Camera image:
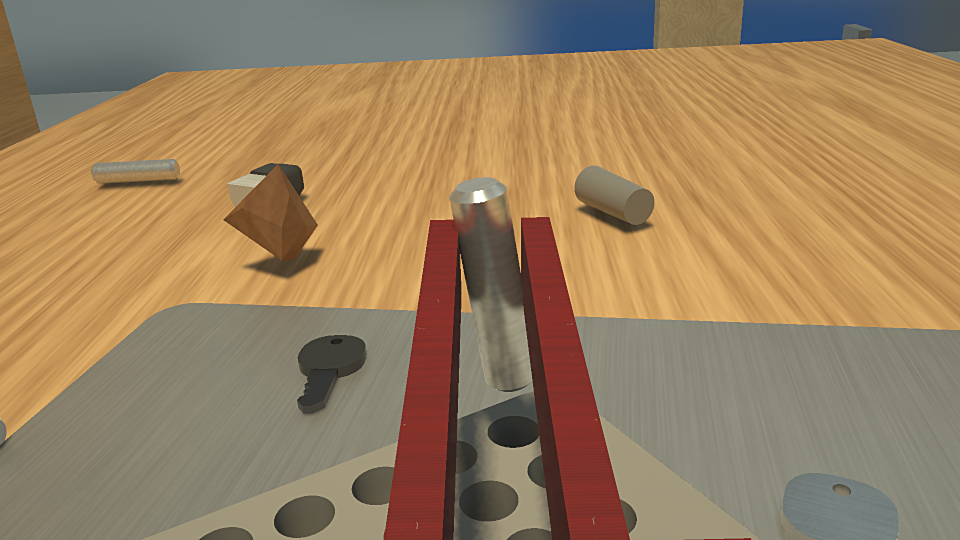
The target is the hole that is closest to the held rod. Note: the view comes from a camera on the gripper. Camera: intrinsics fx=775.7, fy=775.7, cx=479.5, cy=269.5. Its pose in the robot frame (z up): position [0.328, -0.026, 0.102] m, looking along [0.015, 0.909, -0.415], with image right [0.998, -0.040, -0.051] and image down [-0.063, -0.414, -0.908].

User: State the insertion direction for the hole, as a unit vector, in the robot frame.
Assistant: [0.00, 0.00, -1.00]
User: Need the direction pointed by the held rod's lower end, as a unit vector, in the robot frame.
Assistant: [0.12, 0.00, -0.99]
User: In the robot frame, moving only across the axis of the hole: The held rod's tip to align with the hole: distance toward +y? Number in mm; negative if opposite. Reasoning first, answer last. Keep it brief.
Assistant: Move to the right ≈ -0.1 mm, along [1.00, -0.05, 0.00]
Move away from the viewer ≈ 3.0 mm, along [0.05, 1.00, 0.00]
y: -0.1 × -0.05 + 3.0 × 1.0 = 3.0 mm
Answer: 3.0
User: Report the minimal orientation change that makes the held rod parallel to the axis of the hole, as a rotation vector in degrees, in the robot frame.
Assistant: [0, 7, 0]
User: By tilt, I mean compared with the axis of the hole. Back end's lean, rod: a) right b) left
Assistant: b
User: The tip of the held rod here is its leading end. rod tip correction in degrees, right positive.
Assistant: -7
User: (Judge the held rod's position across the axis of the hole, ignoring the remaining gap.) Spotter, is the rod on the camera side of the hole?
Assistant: Yes
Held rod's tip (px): (512, 381)
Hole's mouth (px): (513, 431)
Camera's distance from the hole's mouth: 18.8 cm
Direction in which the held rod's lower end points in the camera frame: [0.17, 0.89, 0.42]
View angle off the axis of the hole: 54°
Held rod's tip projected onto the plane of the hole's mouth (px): (514, 439)
